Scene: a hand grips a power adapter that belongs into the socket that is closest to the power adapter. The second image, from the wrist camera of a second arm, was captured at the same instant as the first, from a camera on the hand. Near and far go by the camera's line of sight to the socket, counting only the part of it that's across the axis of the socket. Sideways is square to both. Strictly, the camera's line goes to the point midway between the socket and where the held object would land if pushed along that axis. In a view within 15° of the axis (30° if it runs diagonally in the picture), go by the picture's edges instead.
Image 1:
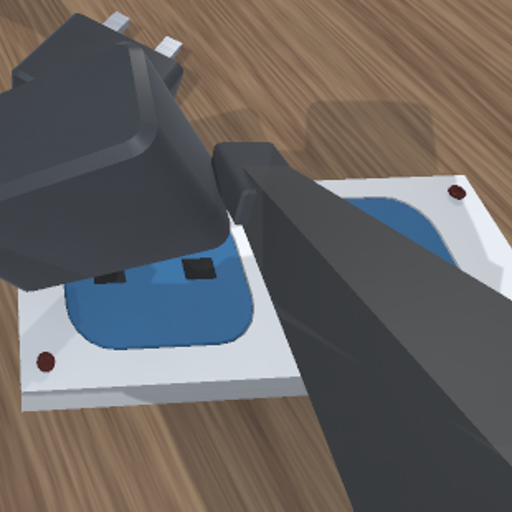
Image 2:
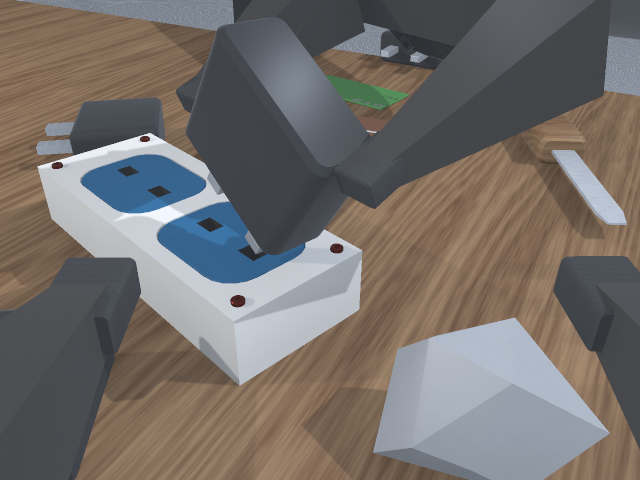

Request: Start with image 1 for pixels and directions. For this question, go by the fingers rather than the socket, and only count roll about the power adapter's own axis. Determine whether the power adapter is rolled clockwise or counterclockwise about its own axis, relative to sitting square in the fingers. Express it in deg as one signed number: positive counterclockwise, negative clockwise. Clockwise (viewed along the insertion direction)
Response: 0
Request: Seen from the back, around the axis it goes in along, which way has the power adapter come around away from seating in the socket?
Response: Clockwise
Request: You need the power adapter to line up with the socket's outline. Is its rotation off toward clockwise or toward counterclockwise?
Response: It's off toward clockwise.
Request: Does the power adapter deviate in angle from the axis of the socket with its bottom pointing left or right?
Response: right
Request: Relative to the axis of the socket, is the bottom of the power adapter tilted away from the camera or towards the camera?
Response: away
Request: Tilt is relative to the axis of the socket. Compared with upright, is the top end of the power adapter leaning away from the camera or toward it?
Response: toward
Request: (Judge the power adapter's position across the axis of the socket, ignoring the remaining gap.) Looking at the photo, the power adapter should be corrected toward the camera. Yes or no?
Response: No
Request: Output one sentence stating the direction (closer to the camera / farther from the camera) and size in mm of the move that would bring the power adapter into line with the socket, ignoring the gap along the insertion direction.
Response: Move it 2 mm farther from the camera.
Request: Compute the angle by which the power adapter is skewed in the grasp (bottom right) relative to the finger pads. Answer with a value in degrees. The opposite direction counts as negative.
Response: 33
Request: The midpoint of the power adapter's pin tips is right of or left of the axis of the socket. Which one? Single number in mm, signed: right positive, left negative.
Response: -4
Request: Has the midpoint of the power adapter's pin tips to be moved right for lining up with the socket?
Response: yes
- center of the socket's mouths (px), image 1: (154, 270)
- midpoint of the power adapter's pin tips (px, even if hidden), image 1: (144, 253)
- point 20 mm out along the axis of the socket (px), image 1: (172, 233)
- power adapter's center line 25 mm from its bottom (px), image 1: (94, 210)
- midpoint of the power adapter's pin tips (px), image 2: (236, 214)
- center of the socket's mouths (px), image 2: (230, 237)
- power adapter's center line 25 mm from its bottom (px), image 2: (261, 165)
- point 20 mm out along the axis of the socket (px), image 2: (225, 180)
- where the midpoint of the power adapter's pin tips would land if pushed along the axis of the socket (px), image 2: (238, 243)
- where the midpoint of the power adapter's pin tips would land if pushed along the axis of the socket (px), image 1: (137, 271)
